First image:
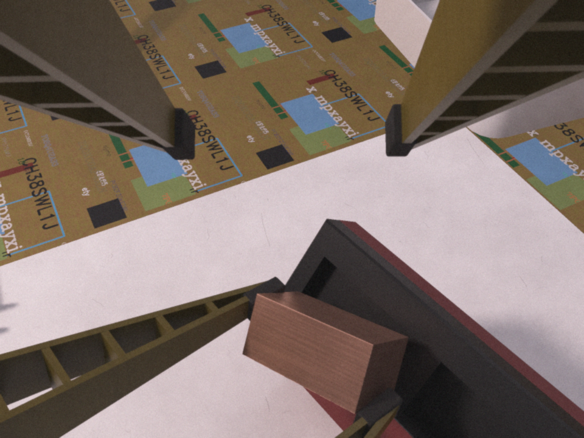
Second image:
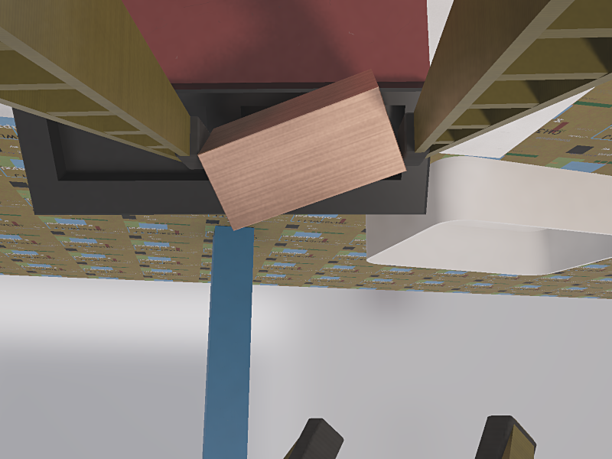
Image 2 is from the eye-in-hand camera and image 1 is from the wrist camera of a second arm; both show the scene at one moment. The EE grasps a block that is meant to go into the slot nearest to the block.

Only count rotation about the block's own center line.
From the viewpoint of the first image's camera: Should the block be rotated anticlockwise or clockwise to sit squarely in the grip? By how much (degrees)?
Clockwise, 20 degrees
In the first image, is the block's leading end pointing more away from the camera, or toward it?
Away
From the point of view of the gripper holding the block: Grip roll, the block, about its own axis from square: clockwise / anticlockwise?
Anticlockwise
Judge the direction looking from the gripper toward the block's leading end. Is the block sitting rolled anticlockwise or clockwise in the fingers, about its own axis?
Anticlockwise
